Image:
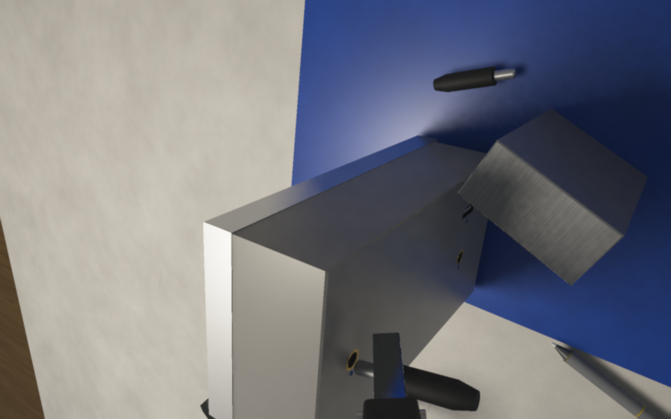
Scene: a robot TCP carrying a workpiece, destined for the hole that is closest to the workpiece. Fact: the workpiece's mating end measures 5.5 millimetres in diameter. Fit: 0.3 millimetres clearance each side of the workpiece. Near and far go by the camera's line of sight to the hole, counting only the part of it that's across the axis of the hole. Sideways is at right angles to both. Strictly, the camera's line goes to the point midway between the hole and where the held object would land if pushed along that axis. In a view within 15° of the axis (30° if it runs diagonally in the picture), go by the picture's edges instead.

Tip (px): (356, 366)
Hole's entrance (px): (352, 359)
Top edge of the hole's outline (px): (355, 352)
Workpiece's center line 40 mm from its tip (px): (464, 397)
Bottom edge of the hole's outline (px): (348, 367)
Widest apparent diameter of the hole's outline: 17 px
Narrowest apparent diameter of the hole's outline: 6 px
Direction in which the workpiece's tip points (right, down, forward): [-0.85, -0.09, 0.52]
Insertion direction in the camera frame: [-0.83, -0.27, 0.49]
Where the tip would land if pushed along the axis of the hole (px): (352, 364)

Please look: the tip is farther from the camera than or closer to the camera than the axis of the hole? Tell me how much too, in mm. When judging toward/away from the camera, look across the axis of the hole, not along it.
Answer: Farther, 2.1 mm

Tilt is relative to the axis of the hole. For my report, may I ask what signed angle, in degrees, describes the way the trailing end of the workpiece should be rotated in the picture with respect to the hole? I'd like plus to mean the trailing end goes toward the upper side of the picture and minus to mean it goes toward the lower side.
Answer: -9°

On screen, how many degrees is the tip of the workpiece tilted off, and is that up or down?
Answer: 9°, down

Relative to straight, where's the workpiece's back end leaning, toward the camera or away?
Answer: It's leaning toward the camera.

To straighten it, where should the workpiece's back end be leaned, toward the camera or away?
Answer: It should be leaned away from the camera.
